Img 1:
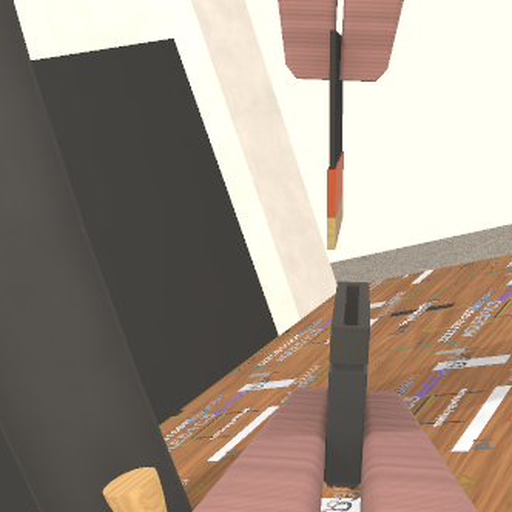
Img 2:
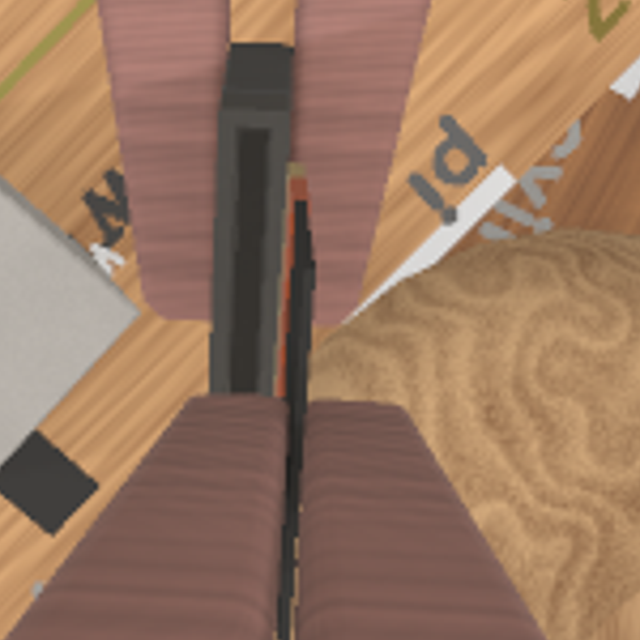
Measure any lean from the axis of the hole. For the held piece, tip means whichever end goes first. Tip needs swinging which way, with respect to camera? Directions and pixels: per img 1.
Toward the camera.
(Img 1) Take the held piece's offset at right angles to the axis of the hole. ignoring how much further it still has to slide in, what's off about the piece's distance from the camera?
it's too close
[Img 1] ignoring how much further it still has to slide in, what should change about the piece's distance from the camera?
make it farther
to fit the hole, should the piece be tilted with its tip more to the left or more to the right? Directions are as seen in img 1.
left
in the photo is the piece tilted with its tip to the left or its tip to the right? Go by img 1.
right
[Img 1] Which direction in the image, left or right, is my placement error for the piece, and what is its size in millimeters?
Left, 2.9 mm
